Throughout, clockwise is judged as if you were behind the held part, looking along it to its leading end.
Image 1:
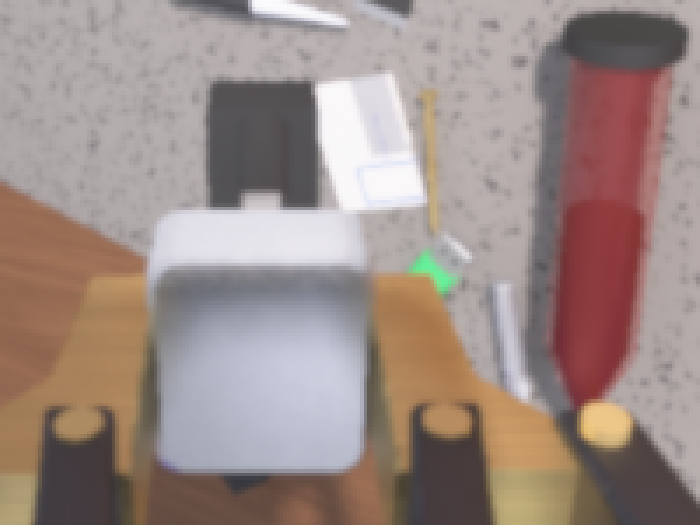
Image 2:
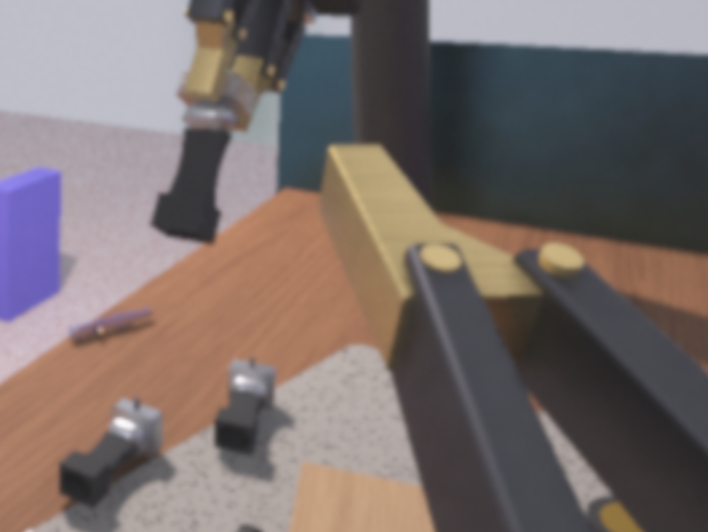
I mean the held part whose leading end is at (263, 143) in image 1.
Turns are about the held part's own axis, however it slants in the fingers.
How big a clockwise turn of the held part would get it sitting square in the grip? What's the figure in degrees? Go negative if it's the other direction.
0
